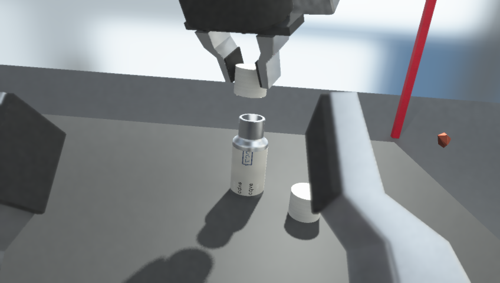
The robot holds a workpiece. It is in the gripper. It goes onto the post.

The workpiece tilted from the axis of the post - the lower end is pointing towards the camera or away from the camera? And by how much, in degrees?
2° away
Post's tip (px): [252, 117]
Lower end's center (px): [249, 93]
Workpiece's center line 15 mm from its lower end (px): [251, 75]
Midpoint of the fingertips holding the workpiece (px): [252, 78]
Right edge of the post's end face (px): [264, 118]
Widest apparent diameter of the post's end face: 25 px
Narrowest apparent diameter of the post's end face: 7 px
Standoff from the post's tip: 21.1 mm
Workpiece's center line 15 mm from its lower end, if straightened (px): [251, 75]
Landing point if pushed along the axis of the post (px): [248, 118]
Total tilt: 2°
